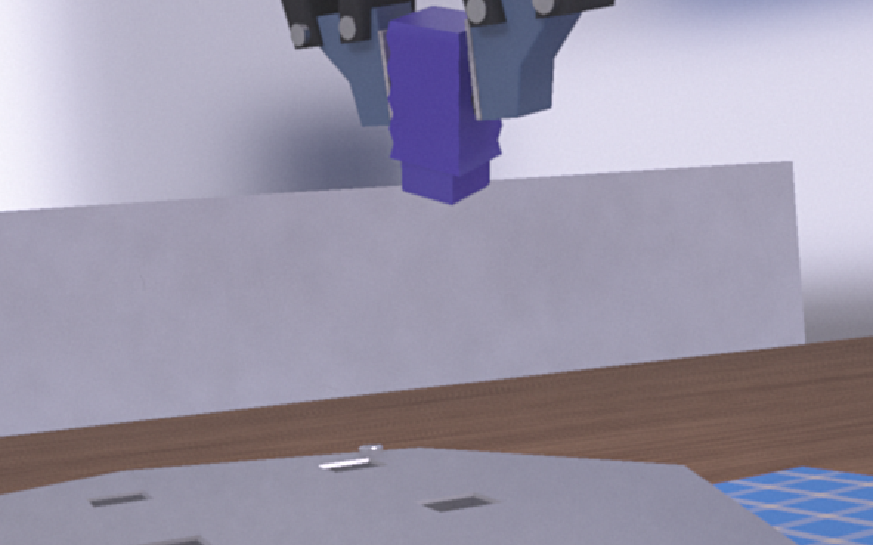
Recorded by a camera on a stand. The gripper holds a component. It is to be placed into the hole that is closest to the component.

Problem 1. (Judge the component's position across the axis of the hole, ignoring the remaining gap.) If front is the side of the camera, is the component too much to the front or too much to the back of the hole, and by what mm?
Too much to the front, 8 mm.

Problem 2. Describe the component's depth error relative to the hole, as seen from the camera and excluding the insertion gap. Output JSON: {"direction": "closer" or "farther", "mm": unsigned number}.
{"direction": "closer", "mm": 8}

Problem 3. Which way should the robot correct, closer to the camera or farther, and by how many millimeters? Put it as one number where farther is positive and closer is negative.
+8 mm

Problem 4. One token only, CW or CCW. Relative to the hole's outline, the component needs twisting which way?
CW

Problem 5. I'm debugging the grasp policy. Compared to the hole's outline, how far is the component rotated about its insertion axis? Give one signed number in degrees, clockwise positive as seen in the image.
-27°

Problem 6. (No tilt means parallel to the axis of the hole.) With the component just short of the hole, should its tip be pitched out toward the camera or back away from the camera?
Out toward the camera

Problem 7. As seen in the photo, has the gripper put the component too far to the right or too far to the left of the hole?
It has put it too far to the right.

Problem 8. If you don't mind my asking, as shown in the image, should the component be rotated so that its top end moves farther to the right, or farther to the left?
Its top end should move 4° farther to the left.

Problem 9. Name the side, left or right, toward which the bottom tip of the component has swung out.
left

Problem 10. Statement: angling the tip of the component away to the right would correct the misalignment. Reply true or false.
true
